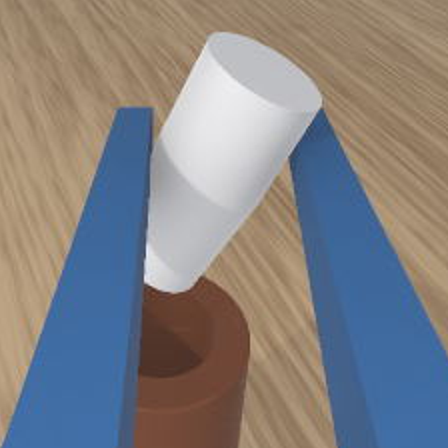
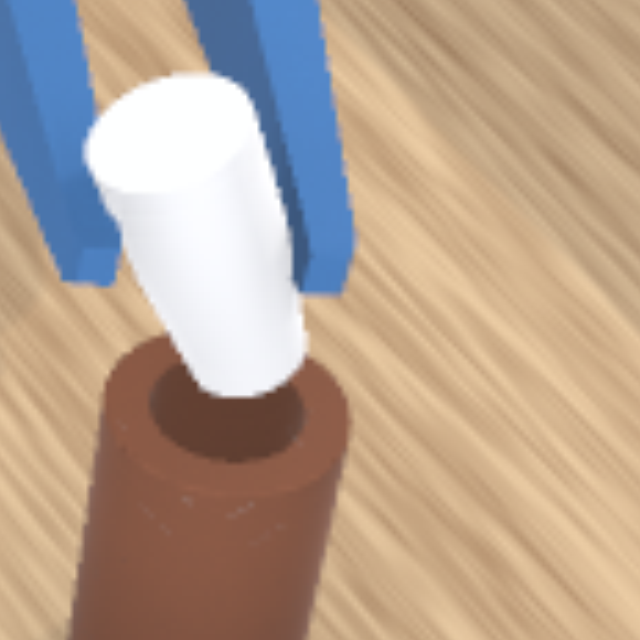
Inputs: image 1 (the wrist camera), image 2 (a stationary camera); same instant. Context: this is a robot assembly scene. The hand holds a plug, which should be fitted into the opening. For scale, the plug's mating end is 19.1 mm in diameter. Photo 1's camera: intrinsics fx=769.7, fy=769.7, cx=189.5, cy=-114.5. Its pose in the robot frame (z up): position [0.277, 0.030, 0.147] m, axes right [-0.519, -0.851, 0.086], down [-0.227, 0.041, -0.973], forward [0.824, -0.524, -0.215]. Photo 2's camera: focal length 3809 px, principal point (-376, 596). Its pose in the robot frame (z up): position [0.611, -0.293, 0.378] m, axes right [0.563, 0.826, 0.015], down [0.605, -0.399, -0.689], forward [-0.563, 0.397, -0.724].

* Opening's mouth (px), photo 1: (156, 328)
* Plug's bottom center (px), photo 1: (157, 256)
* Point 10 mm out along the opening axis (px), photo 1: (161, 276)
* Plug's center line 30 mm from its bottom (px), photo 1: (241, 110)
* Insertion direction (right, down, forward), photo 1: [-0.09, 0.97, 0.21]
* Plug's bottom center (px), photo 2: (249, 354)
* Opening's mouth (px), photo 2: (227, 407)
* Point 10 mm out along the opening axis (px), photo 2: (237, 349)
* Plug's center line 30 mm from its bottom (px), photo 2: (186, 181)
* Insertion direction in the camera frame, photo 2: [-0.02, 0.69, 0.72]
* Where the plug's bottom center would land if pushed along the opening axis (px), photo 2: (236, 422)
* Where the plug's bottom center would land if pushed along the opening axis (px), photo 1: (152, 315)

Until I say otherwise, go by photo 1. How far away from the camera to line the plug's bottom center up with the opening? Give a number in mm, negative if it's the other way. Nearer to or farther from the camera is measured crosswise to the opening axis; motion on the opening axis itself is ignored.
-2.6

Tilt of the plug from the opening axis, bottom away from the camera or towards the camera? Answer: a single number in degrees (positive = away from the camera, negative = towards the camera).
0.3

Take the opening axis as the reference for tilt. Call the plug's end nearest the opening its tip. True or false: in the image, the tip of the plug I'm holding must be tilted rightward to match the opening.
True
